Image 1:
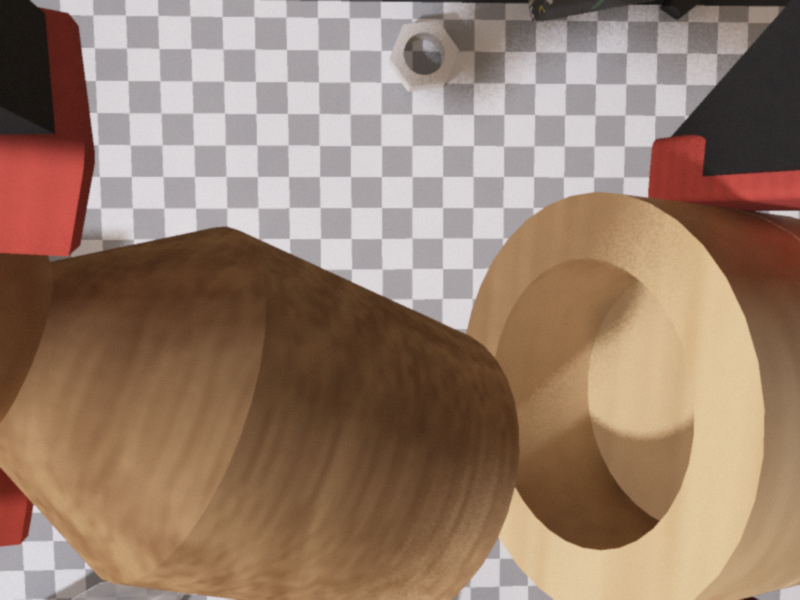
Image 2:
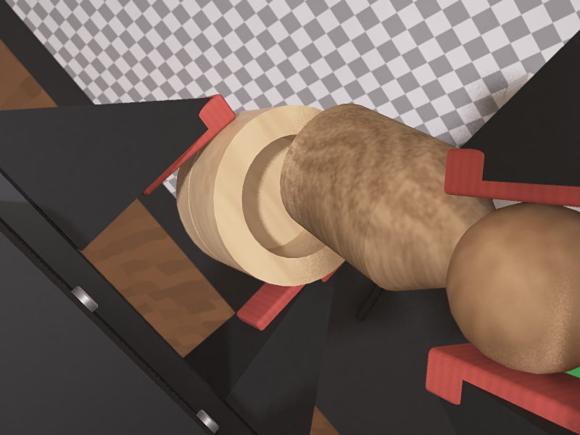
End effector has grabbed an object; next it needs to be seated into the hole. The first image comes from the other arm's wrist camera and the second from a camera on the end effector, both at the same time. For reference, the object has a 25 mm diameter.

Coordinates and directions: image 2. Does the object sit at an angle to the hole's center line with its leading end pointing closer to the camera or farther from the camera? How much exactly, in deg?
8 degrees closer
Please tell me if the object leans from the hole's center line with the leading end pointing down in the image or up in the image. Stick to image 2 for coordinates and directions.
Up
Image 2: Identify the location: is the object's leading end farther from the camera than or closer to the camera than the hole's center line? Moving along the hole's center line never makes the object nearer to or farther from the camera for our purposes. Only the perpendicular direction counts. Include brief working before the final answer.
Image 2: leading end at (334, 167), hole at (298, 196)
Image 1: leading end at (410, 466), hole at (577, 401)
Let g be the gap along the axis, d the offset away from image 2's camera, and s the offset downward in image 2
s ≈ -6.5 mm
In image 2 it looks 5.9 mm out along the axis: 0.51 g + 0.86 d + 0.05 s = 5.9
In image 1 it looks 14.6 mm out along the axis: 0.74 g + 0.35 d - 0.57 s = 14.6
Solving: g = 15.7 mm, d = -2.1 mm
So: Closer
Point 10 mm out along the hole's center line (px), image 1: (489, 405)
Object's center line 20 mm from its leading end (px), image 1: (210, 407)
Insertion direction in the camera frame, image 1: [0.87, 0.03, 0.49]
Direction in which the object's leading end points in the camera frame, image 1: [0.73, 0.34, 0.59]
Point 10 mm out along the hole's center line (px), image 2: (323, 200)
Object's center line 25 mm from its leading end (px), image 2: (431, 225)
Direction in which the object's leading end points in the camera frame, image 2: [-0.55, -0.42, 0.72]
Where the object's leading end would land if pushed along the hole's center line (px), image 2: (293, 165)
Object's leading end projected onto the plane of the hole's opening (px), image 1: (548, 454)
